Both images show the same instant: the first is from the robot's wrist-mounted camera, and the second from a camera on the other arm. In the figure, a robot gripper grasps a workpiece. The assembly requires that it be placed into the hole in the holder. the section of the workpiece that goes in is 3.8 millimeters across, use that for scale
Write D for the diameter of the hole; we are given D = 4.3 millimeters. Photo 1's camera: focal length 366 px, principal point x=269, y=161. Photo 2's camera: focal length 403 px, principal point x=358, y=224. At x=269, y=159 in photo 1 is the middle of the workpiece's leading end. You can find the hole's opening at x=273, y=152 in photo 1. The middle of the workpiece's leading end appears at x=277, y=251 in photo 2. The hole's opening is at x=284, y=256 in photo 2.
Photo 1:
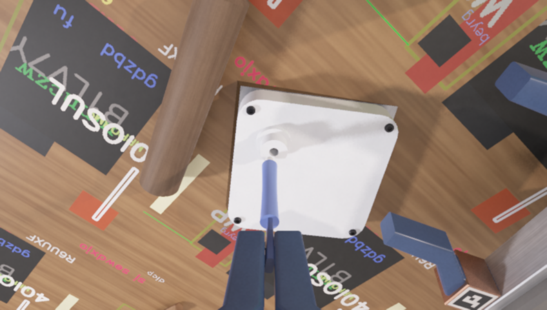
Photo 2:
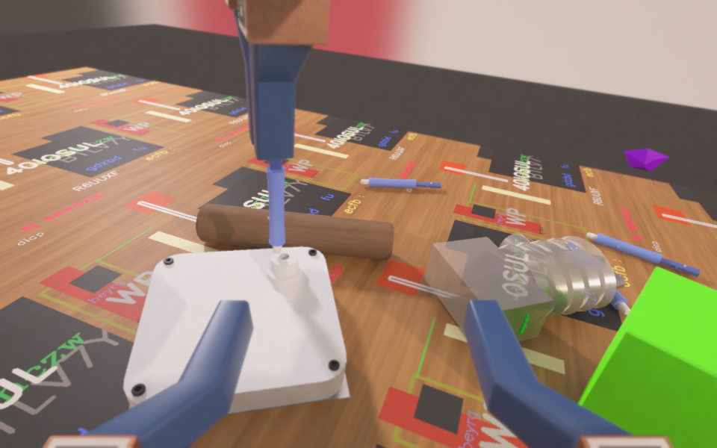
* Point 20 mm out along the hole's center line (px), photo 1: x=274, y=178
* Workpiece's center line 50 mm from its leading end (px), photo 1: x=269, y=240
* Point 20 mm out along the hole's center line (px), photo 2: x=284, y=219
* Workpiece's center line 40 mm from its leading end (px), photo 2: x=275, y=171
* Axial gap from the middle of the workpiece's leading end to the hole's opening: 1.6 mm
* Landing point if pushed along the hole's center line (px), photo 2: x=277, y=254
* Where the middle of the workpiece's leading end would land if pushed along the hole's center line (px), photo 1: x=269, y=157

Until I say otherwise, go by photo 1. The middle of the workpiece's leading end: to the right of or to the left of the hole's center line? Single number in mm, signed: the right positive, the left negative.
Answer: -2.0

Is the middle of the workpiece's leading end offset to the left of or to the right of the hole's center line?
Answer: Left

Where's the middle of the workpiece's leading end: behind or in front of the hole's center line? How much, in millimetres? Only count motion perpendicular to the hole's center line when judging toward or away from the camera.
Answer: Behind, 2.7 mm

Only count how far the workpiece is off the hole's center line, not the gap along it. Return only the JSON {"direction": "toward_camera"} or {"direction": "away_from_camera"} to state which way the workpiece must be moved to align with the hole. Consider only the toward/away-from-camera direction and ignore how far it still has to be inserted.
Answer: {"direction": "toward_camera"}

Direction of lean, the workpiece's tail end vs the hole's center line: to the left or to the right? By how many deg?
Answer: 0.0°

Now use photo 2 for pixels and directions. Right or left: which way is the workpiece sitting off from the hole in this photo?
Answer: left

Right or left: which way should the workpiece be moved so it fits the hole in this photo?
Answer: right
